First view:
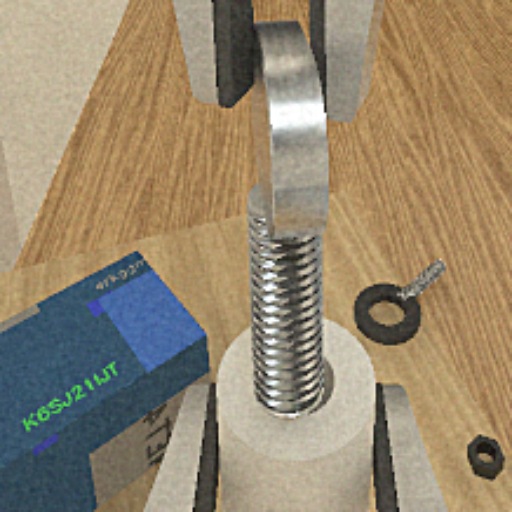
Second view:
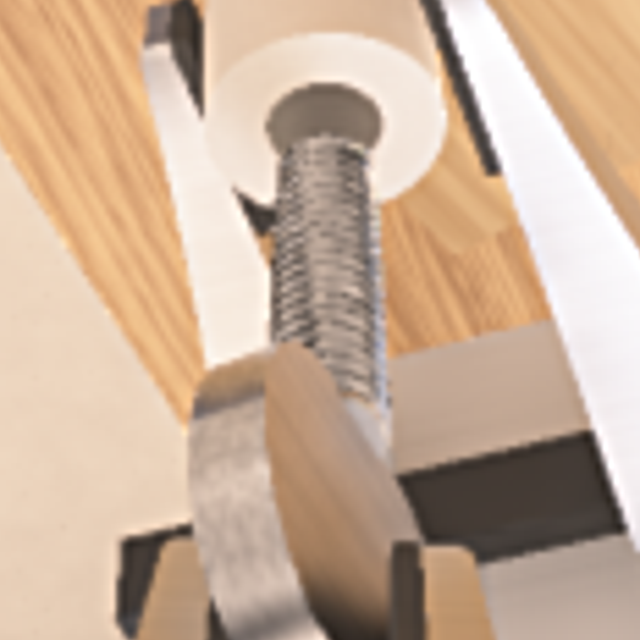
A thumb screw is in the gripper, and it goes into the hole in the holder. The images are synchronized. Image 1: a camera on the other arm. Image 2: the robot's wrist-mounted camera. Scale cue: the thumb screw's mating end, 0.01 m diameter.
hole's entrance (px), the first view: x=296, y=378
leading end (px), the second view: x=327, y=175
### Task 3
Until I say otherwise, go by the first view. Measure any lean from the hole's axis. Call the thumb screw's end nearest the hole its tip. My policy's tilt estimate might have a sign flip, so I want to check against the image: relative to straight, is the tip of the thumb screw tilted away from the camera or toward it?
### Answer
The tip is tilted toward the camera.
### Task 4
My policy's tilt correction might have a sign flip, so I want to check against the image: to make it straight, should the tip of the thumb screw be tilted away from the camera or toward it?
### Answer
The tip should be tilted away from the camera.
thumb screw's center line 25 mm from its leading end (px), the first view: x=285, y=229
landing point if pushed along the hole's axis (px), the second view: x=325, y=156
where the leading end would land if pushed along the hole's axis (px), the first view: x=288, y=402
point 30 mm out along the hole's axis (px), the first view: x=296, y=208
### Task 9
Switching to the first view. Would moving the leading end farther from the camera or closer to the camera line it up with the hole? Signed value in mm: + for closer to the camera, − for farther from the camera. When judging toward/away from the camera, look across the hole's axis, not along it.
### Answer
-3.6
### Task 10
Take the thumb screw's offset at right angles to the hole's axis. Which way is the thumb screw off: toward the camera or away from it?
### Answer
Toward the camera, 3.6 mm.
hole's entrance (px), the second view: x=324, y=126
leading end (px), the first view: x=288, y=390
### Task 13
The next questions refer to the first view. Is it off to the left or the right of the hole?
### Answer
left
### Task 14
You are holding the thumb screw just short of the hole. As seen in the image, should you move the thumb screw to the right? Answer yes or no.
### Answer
Yes
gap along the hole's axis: 2.3 mm
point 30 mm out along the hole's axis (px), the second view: x=344, y=412
